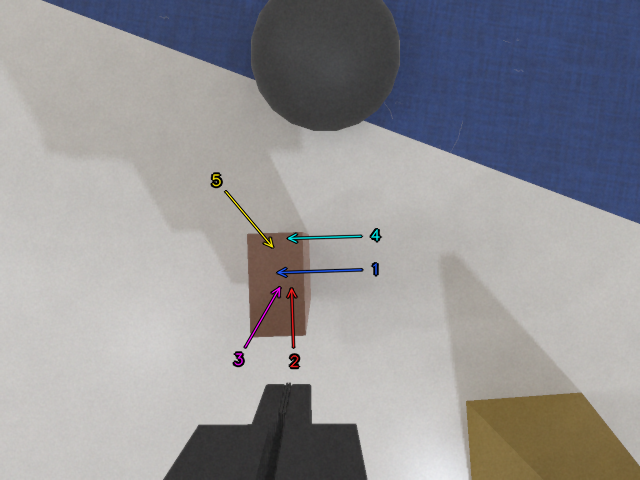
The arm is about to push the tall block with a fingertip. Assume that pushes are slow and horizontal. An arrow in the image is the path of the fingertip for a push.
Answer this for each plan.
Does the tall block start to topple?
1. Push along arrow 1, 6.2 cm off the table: Yes.
